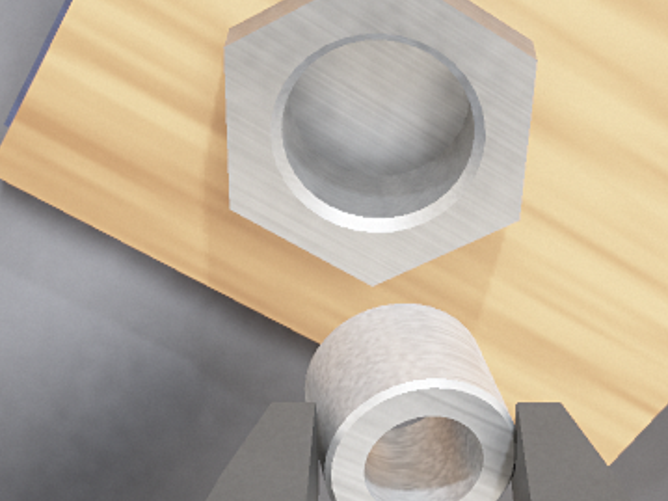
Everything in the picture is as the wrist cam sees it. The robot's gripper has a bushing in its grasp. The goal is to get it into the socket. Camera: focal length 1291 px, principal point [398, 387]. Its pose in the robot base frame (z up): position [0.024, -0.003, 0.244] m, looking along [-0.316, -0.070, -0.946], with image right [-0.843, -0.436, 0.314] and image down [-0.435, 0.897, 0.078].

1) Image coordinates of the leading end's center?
[395, 383]
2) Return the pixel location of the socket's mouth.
[377, 137]
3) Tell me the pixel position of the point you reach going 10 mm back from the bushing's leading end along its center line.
[409, 424]
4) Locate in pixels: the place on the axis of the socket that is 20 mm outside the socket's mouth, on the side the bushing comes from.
[376, 197]
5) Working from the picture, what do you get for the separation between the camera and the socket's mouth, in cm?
20.6 cm
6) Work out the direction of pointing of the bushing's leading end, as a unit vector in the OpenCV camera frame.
[-0.19, -0.54, 0.82]
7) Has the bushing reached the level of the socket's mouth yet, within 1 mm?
no
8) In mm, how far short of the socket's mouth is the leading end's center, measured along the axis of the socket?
43.3 mm
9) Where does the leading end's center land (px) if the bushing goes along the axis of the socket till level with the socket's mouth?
[395, 228]
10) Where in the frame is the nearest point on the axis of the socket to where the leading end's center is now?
[373, 281]
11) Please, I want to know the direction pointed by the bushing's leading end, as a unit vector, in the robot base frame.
[0.13, -0.46, -0.88]
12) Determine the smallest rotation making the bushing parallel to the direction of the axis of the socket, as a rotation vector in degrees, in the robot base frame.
[-8, 6, -4]
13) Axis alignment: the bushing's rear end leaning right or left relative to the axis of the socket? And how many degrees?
right, 11°
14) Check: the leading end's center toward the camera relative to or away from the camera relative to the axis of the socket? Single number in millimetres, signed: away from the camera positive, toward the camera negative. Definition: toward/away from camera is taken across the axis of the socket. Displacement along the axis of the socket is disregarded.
16.2
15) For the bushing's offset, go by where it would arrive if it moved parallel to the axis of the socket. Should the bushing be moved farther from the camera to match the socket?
No
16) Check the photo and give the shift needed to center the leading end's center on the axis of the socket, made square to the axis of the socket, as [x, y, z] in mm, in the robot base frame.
[11.0, -9.9, 7.1]
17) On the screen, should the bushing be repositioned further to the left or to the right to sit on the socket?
It should be repositioned further to the left.
